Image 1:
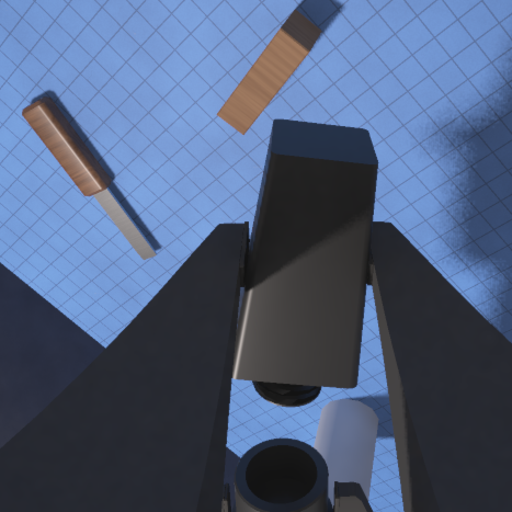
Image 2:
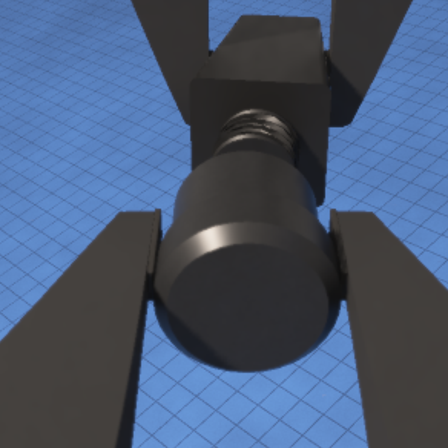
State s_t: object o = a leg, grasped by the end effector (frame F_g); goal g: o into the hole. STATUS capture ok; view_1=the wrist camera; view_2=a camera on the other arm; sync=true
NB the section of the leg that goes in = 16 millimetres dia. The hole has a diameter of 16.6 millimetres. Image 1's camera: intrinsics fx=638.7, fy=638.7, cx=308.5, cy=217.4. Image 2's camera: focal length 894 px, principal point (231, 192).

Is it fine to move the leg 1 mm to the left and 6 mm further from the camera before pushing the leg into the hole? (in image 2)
Not yet. That move goes the wrong way. Swing the leg's tail end 7° to the left, pivoting on its tip. Move the leg 1 mm to the left and 6 mm nearer to the camera. Then guide it straight in.
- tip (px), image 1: (287, 383)
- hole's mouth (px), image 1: (281, 473)
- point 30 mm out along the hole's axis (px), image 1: (278, 372)
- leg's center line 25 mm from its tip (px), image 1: (301, 290)
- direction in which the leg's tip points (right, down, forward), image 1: [-0.13, 0.88, 0.45]
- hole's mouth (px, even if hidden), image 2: (245, 212)
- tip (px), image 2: (252, 174)
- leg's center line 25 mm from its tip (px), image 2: (265, 114)
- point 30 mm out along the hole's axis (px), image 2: (242, 125)
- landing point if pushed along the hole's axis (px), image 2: (255, 243)
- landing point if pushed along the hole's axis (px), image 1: (288, 453)

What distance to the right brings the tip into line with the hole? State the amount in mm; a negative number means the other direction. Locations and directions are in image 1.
-2

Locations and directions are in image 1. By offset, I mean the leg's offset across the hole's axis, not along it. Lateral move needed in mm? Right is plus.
-2 mm
